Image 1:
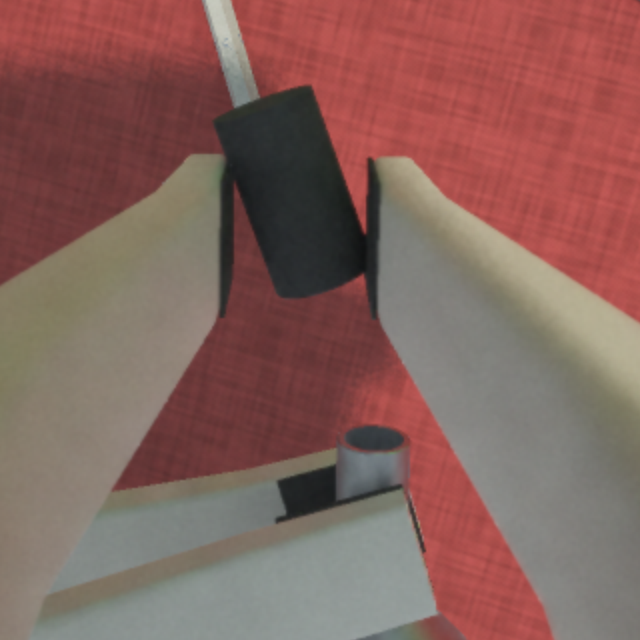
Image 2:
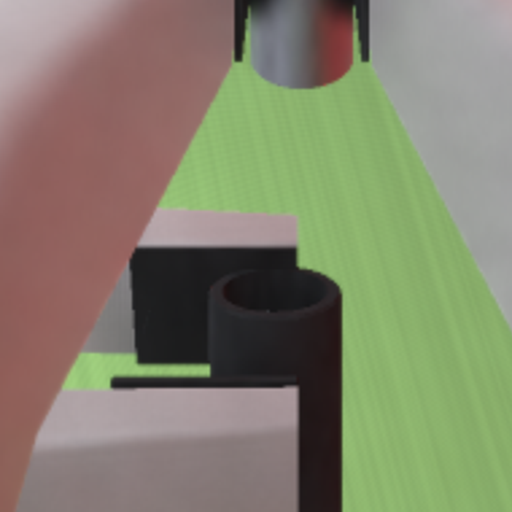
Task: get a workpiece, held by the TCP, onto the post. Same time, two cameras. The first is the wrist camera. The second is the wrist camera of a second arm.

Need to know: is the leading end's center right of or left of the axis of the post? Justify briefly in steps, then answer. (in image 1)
Leading end at (325, 277), post at (373, 438)
Gap along the axis ≈ 23.3 mm
Pushed straight on, it lands at (322, 445)
Its miss has a component of 51.6 px left
Scale that way ≈ 7.41 px/mm
Offset = 51.6 / 7.41 = 7.0 mm
Answer: left

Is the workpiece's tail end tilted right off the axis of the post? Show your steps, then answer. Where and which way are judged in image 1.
Leading end at (325, 277)
20 mm back along its center line: (273, 135)
If it were straight, that would be at (328, 126)
The difference has a component of 54.8 px left
At about 7.84 px/mm, that's 54.8 / 7.84 = 7.0 mm
Its tail end leans asin(7.0 / 20) = 20° that way, so its leading end points right
Answer: no

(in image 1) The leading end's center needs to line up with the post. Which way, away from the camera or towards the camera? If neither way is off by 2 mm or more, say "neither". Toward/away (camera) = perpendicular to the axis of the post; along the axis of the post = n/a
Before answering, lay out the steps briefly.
Image 1: leading end at (325, 277), post at (373, 438)
Image 2: leading end at (275, 290), post at (301, 59)
Let g be the gap along the axis, d the offset away from image 1's camera, and s the offset to the right in image 1
s ≈ -7.0 mm
In image 1 it looks 20.1 mm out along the axis: 0.92 g + 0.4 d + 0.01 s = 20.1
In image 2 it looks -2.7 mm across the axis (right is positive): 1.0 d - 0.05 s = -2.7
Solving: g = 23.2 mm, d = -3.1 mm
Answer: away

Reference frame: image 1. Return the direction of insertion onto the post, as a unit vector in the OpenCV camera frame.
[-0.02, 0.98, 0.18]

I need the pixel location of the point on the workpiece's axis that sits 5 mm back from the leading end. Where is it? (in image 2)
(275, 336)

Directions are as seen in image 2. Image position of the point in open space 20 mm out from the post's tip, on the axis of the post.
(301, 217)

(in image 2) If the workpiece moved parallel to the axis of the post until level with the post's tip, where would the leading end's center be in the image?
(272, 103)

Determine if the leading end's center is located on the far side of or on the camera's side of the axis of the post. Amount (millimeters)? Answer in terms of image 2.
7.1 mm to the camera's side

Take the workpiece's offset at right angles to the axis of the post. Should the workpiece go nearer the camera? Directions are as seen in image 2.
No
